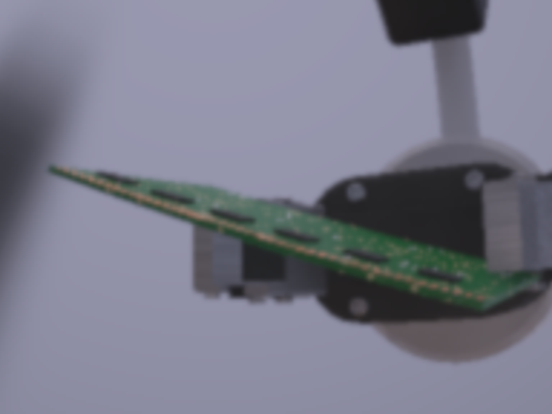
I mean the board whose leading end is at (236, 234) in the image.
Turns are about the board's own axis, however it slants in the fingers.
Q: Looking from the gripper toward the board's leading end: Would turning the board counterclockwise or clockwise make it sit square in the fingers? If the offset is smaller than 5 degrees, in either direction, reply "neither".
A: clockwise
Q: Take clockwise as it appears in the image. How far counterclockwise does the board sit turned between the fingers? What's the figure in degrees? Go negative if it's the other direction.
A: -18
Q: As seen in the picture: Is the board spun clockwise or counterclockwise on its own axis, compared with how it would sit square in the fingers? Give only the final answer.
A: clockwise
